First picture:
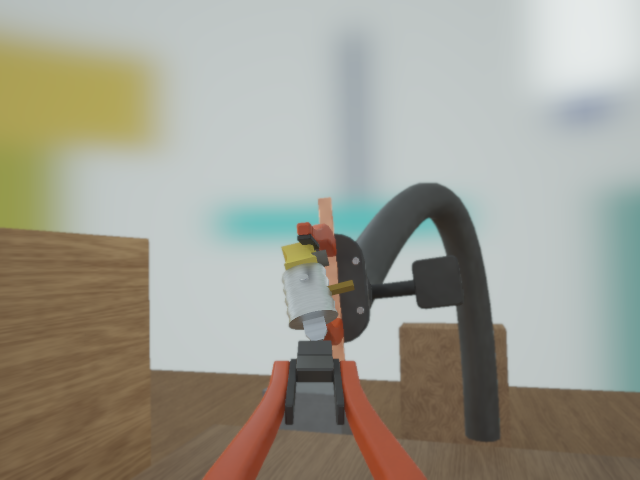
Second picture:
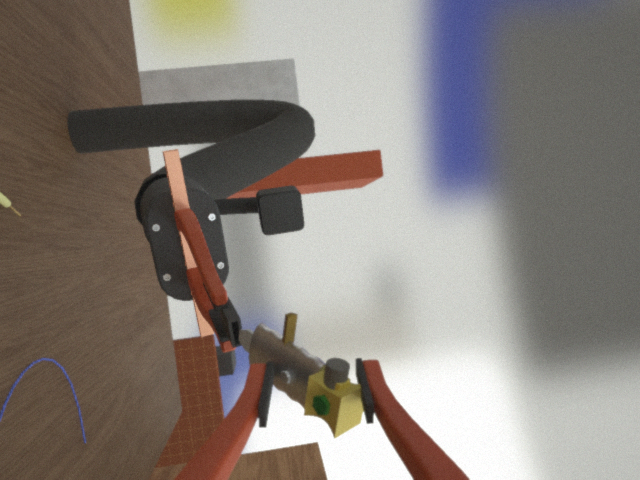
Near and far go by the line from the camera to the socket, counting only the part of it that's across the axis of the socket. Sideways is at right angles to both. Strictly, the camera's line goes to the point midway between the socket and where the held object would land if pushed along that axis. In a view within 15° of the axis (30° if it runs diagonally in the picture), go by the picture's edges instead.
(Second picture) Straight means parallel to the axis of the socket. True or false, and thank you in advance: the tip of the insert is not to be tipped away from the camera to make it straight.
False
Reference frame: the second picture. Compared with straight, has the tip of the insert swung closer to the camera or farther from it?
closer
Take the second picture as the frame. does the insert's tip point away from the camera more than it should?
no
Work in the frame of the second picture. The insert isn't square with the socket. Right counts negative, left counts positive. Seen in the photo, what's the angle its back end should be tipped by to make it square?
20°
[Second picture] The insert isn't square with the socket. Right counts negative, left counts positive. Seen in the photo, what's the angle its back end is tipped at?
-20°
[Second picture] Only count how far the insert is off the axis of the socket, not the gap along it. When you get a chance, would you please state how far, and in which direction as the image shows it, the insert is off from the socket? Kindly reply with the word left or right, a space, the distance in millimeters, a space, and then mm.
right 0.9 mm
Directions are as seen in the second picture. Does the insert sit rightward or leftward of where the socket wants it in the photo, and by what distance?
Rightward, 0.9 mm
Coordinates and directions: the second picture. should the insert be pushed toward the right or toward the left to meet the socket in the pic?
toward the left
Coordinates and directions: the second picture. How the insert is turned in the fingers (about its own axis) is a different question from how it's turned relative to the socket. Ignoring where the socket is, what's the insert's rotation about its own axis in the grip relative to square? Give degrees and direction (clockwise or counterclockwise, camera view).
13° clockwise
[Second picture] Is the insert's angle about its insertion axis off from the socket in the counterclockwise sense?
No.
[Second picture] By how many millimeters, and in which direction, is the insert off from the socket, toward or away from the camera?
1.1 mm toward the camera
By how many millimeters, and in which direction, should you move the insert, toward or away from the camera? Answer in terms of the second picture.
1.1 mm away from the camera
